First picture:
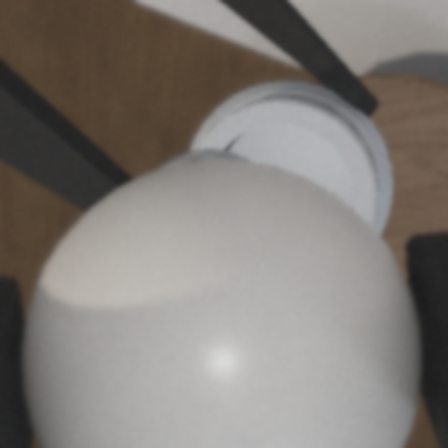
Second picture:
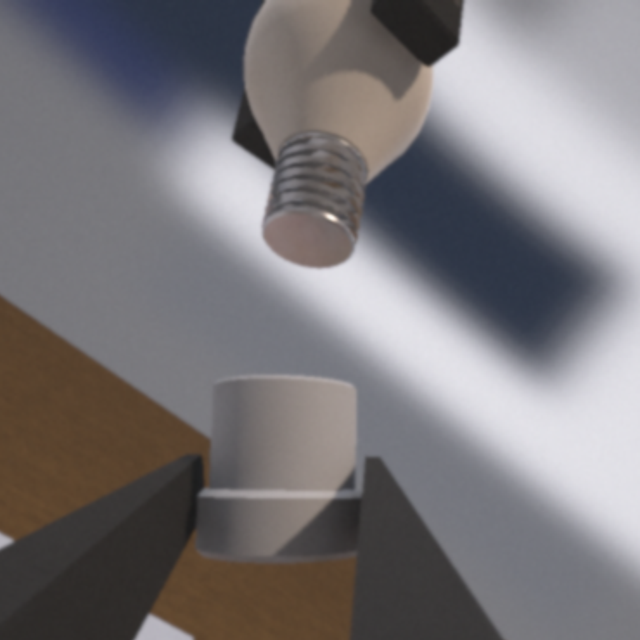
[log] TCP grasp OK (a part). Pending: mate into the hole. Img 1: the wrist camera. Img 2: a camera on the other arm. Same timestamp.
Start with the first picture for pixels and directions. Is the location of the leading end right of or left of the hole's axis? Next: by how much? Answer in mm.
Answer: Left, 5.3 mm
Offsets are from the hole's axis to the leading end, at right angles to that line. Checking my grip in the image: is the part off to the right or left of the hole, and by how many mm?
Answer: Left, 5.3 mm
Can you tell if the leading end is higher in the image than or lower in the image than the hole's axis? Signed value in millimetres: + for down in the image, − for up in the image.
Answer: 0.0
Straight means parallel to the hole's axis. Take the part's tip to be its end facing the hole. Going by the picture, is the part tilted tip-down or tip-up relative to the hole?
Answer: tip-up
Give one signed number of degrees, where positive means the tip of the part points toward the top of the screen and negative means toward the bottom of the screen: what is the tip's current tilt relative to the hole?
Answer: 14
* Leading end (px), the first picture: (208, 216)
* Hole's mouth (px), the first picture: (279, 198)
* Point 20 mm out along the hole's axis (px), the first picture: (266, 217)
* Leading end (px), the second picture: (308, 243)
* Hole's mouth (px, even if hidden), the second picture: (286, 386)
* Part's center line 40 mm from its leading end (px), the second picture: (347, 41)
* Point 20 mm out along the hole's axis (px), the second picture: (289, 254)
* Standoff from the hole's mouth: 20.2 mm
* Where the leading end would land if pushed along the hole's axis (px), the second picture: (304, 382)
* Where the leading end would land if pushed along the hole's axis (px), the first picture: (228, 197)
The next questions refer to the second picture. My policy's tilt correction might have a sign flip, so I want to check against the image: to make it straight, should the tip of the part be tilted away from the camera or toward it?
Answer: The tip should be tilted away from the camera.
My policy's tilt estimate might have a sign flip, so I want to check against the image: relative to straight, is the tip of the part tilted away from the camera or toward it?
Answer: The tip is tilted toward the camera.
